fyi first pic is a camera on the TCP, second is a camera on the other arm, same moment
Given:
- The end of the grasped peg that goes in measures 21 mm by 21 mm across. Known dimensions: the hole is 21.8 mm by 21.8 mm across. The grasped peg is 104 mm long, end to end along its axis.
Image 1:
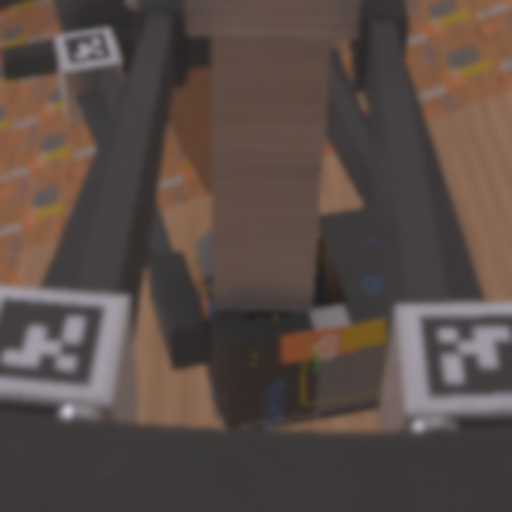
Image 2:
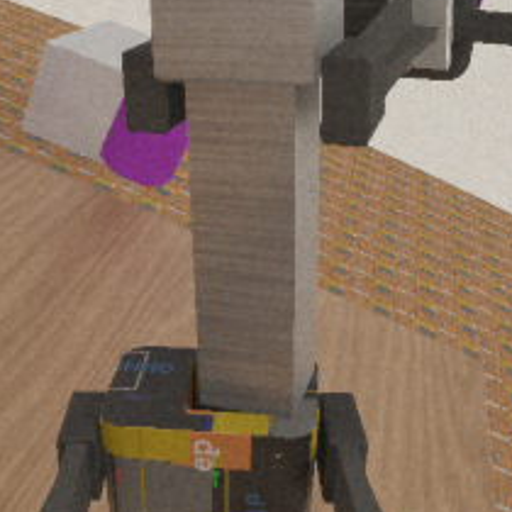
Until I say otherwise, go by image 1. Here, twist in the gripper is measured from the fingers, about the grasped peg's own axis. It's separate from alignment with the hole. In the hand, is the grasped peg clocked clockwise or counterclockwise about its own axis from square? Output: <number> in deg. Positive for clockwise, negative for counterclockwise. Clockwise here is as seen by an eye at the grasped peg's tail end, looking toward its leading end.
0.0
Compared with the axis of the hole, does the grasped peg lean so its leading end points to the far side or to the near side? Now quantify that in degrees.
1.5 degrees to the near side
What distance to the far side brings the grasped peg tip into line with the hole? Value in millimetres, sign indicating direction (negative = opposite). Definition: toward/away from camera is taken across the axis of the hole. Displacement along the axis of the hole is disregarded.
0.5
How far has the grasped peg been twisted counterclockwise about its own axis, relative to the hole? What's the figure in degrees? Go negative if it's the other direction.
-12.7
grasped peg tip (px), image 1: [263, 276]
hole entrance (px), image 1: [287, 277]
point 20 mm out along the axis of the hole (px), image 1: [288, 213]
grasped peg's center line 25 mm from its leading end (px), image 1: [266, 193]
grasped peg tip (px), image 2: [259, 386]
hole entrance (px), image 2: [236, 386]
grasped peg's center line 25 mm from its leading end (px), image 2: [258, 288]
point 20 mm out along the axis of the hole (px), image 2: [237, 308]
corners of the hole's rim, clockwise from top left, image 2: [195, 360], [285, 364], [281, 415], [182, 409]
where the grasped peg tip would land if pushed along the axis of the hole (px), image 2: [259, 389]
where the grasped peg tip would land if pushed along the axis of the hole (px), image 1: [263, 278]
